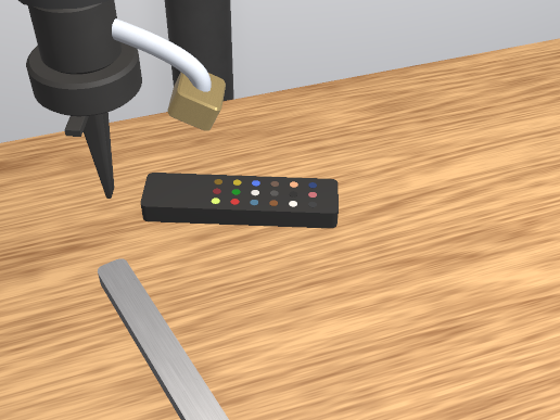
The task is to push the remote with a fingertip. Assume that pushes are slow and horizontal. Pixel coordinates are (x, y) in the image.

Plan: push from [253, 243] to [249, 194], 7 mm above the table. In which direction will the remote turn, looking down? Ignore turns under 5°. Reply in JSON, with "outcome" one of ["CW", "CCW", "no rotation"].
{"outcome": "CCW"}
